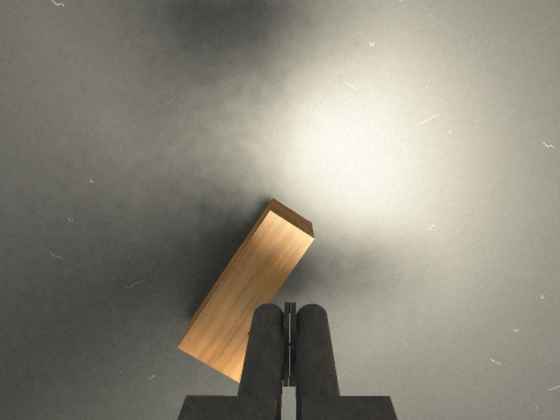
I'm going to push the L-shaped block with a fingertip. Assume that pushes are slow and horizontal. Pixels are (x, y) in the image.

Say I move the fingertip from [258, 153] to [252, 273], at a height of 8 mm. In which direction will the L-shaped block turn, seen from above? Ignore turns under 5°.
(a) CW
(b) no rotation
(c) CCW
a
